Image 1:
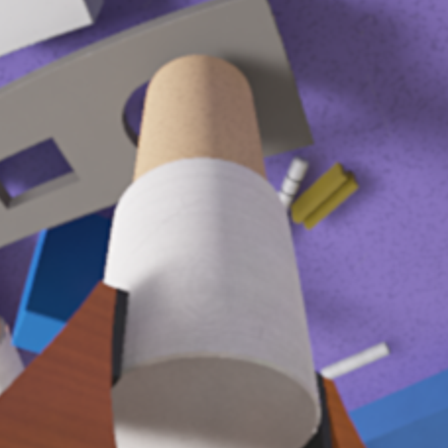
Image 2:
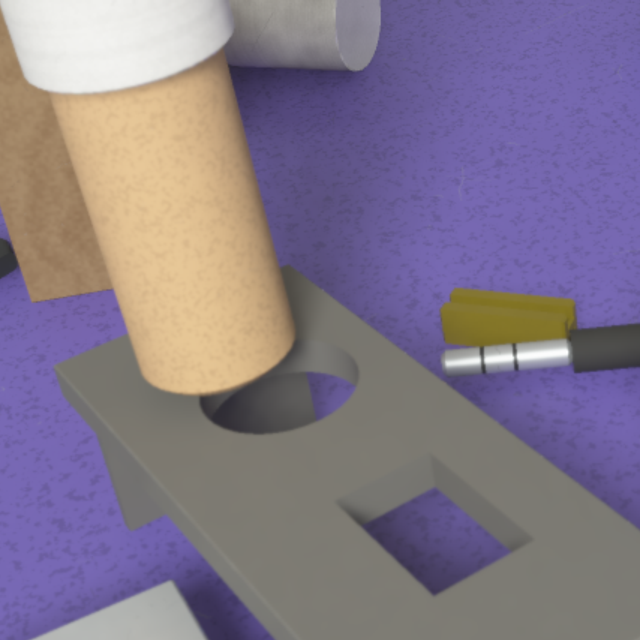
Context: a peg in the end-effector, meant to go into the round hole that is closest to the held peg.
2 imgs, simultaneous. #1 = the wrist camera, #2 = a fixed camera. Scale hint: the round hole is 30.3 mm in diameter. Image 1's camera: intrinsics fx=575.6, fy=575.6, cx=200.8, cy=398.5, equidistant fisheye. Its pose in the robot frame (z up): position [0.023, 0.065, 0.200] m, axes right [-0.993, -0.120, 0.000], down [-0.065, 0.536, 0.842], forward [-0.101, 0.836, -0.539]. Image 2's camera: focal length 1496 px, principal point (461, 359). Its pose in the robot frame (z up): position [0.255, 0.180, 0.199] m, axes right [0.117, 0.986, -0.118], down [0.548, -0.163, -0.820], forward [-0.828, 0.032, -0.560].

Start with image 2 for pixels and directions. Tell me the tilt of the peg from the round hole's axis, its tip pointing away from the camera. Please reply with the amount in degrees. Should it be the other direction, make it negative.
-1

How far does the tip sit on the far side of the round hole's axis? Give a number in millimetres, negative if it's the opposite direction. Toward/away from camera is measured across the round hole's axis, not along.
8.4

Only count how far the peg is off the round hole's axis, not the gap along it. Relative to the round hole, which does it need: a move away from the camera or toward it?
toward

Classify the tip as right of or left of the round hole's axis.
Left
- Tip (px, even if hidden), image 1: (199, 99)
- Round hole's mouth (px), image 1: (171, 119)
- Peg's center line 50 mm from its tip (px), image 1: (200, 195)
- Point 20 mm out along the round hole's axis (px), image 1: (169, 154)
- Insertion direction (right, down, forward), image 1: [0.00, -0.84, 0.54]
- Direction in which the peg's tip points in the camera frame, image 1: [-0.01, -0.82, 0.57]
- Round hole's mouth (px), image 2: (279, 384)
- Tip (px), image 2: (220, 355)
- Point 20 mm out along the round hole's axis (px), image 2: (258, 294)
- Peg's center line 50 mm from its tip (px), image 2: (149, 115)
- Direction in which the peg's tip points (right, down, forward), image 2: [0.15, 0.82, 0.56]
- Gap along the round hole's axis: 4.2 mm
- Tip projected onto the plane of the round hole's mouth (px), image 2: (224, 372)
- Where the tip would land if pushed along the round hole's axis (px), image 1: (199, 92)

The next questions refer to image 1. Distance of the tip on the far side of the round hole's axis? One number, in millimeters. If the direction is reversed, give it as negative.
-9.9

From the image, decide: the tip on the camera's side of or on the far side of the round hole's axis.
Camera's side
